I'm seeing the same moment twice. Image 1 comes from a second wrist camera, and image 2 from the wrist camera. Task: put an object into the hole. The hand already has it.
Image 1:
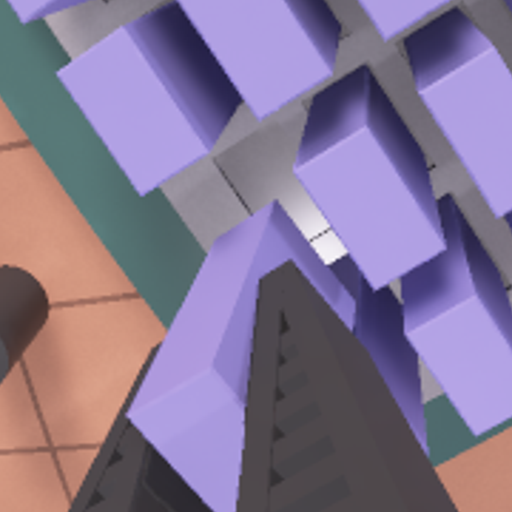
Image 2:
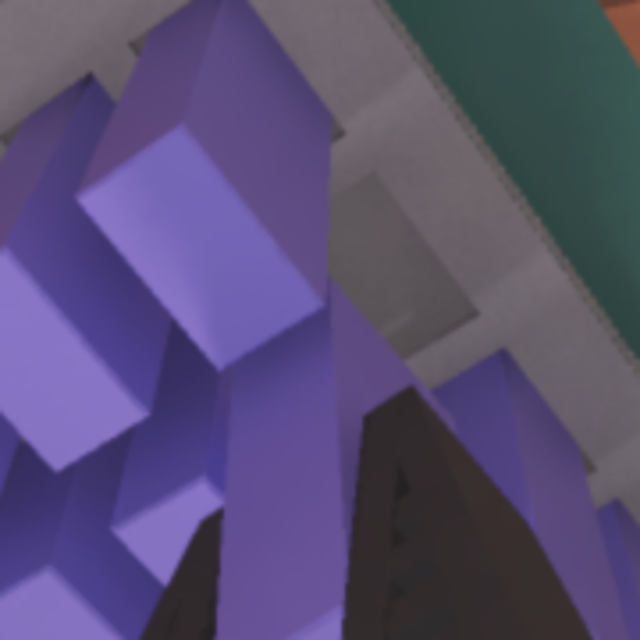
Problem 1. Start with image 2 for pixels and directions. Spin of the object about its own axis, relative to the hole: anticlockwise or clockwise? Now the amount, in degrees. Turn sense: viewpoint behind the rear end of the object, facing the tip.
3° anticlockwise
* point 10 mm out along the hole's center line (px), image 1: [272, 208]
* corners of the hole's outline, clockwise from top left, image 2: [274, 233], [373, 170], [481, 314], [385, 372]
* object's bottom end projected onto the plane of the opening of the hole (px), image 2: [346, 250]
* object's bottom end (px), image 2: [346, 379]
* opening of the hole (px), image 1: [278, 190]
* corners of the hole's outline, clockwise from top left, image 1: [211, 158], [275, 118], [345, 221], [281, 259]
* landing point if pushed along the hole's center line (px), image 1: [299, 208]
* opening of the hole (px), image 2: [379, 275]
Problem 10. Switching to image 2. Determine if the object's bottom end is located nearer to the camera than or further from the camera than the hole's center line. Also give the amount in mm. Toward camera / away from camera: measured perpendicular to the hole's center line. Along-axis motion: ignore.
3.2 mm nearer
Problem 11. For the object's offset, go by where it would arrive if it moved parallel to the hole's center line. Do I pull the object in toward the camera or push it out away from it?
Push it out away from the camera, 3.2 mm.
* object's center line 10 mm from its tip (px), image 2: [350, 433]
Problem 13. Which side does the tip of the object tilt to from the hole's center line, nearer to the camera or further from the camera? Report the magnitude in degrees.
2° further
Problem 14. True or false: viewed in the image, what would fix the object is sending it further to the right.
True
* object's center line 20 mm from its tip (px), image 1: [268, 332]
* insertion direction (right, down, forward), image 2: [-0.06, -0.38, 0.93]
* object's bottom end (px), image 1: [286, 270]
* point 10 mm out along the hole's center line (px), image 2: [381, 315]
